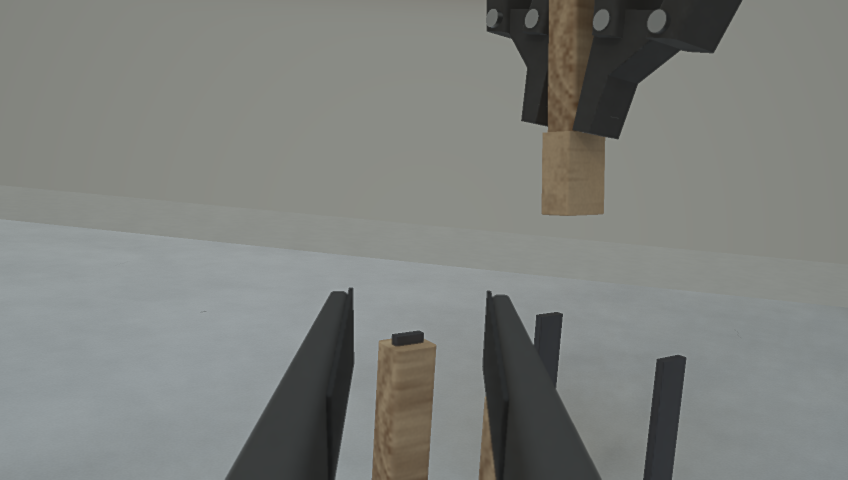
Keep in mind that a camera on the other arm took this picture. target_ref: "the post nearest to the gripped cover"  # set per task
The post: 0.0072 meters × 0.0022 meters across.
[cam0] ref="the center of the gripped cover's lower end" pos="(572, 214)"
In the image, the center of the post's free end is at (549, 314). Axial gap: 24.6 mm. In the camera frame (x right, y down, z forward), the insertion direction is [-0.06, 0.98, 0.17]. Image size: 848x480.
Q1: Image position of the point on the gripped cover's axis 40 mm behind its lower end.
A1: (575, 41)
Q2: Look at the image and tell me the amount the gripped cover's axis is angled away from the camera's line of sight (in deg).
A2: 87°
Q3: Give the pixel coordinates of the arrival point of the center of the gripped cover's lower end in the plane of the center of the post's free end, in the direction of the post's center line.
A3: (563, 315)
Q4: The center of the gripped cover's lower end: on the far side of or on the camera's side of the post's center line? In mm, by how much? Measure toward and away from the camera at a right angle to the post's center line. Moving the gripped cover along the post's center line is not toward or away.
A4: 0.0 mm
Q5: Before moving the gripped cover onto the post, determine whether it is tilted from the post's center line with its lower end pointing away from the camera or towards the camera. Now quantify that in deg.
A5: Towards, 5°
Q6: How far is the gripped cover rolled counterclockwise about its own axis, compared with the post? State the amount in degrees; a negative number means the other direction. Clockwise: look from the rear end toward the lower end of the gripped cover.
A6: 5
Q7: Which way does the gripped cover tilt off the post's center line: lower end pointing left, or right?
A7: Right
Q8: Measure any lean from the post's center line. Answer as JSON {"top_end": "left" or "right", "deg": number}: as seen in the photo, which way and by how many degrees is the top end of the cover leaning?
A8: {"top_end": "left", "deg": 4}
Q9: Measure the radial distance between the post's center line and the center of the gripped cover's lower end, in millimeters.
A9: 3.3 mm
